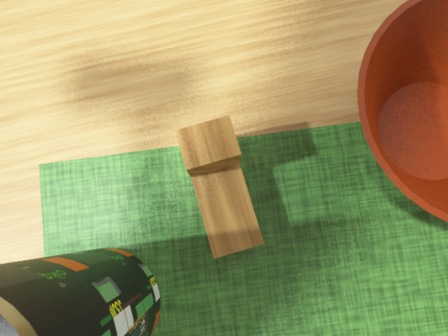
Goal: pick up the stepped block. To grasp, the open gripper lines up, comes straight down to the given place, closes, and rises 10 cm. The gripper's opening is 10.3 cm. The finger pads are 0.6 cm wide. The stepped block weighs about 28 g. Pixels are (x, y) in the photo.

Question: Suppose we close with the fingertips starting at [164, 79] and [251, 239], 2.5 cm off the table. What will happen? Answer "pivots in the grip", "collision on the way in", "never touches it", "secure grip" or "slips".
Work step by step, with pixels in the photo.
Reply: Way in: clear.
The fingers overlap it by 1.3 cm from their tips.
Width at the pads: 2.2 cm
Once gripped, the pads press on it about 10° from head-on.
Weight: about 28 g
Center of mass: [218, 179], 1.7 cm horizontally from the middle of where it's gripped
The pads can hold that.
Answer: secure grip
